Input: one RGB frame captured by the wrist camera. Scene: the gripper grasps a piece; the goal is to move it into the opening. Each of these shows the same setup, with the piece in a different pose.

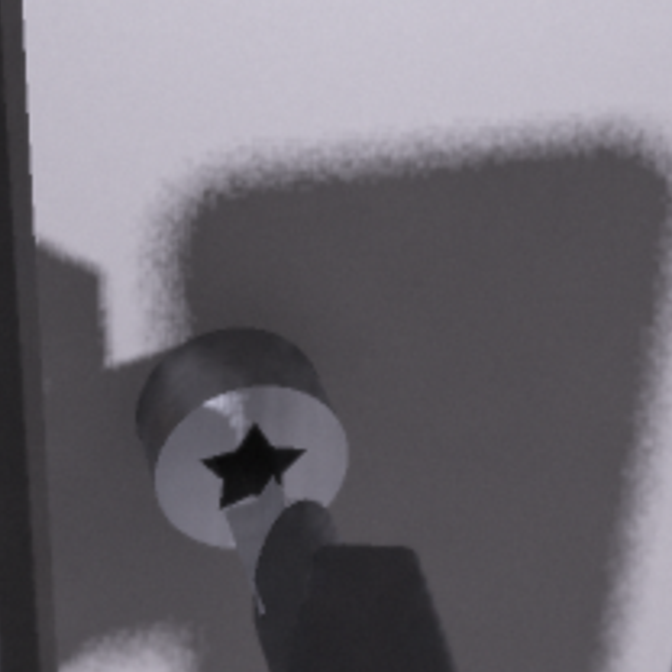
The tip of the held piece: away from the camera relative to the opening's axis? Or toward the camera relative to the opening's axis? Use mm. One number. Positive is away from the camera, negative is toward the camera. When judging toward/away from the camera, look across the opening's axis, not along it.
0
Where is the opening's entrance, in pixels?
(253, 469)
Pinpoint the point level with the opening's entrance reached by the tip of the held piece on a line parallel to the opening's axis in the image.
(253, 470)

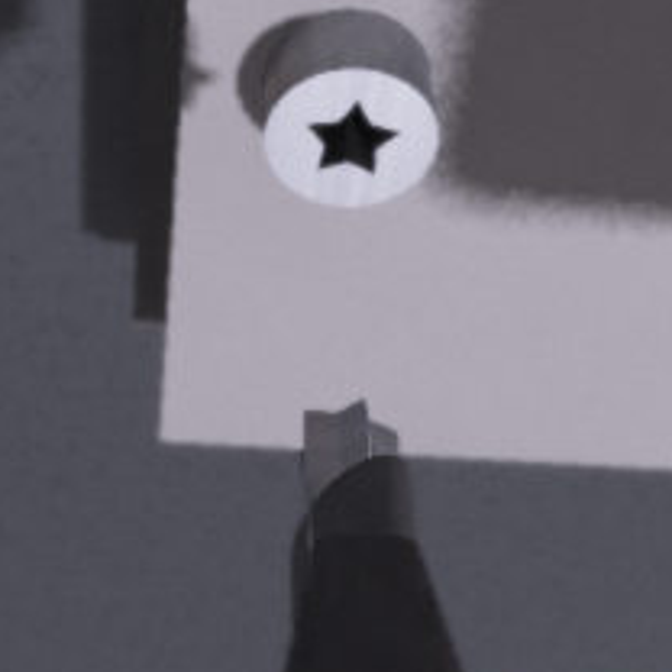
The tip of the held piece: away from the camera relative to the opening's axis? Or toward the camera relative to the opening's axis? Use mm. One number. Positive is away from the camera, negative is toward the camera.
-3
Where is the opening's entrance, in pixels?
(351, 140)
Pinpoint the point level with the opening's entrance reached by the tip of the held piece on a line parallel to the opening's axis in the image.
(329, 114)

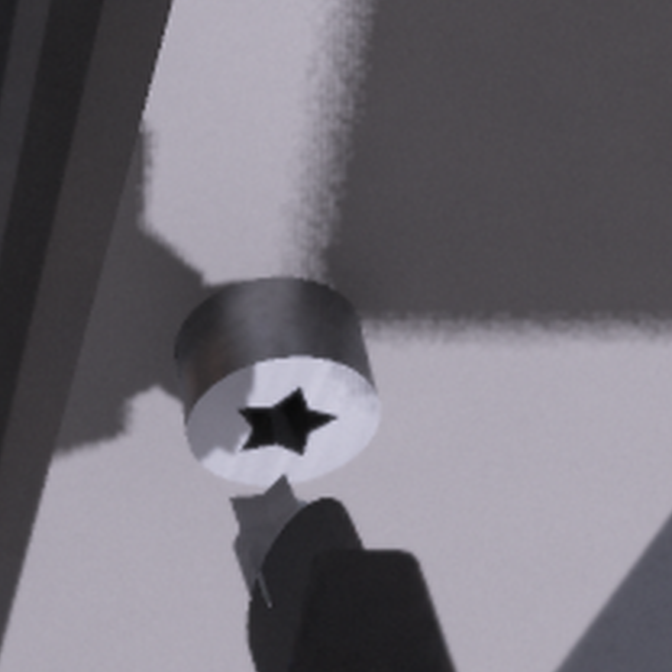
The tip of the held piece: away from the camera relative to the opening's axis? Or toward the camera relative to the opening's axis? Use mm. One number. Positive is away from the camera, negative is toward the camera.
0
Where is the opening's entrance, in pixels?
(284, 424)
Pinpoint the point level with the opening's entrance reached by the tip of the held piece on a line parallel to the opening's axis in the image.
(255, 424)
